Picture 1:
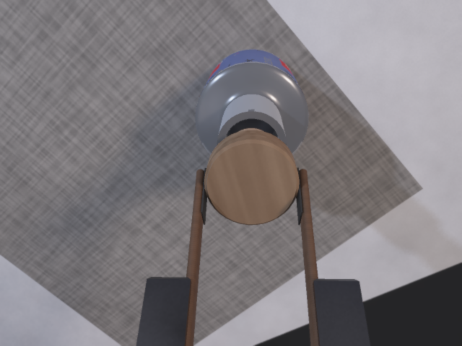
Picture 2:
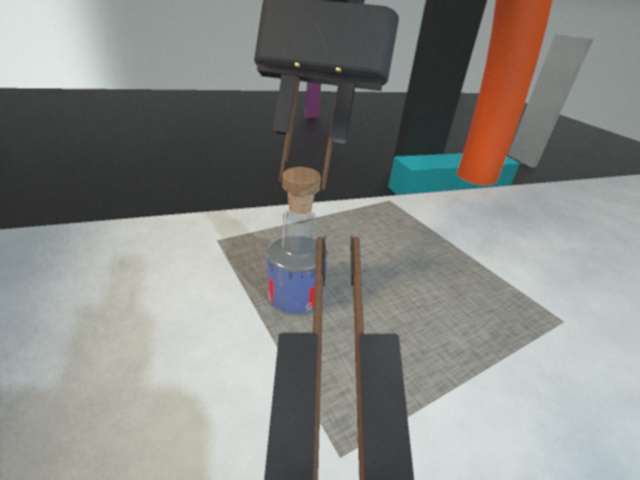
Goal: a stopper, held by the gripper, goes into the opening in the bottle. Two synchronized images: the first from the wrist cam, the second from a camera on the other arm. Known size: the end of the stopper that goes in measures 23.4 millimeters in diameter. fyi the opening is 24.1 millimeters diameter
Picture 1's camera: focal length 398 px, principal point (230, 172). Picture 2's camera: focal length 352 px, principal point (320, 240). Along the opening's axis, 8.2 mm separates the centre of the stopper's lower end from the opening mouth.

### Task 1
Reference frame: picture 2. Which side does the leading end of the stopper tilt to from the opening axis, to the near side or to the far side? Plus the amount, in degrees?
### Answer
0 deg
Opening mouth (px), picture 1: (251, 145)
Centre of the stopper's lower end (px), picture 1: (251, 151)
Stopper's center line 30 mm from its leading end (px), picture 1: (251, 181)
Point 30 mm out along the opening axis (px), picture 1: (251, 172)
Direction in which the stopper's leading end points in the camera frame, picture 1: [0.04, -0.40, 0.92]
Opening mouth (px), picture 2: (299, 216)
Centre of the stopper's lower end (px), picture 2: (300, 208)
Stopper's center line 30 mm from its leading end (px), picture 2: (301, 177)
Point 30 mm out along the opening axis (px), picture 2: (301, 186)
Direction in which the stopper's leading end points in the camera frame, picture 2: [-0.07, 0.82, 0.56]
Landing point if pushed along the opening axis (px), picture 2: (300, 216)
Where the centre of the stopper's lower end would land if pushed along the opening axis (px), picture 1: (251, 145)
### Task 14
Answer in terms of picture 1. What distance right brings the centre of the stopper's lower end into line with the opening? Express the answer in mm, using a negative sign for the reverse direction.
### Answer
0.3
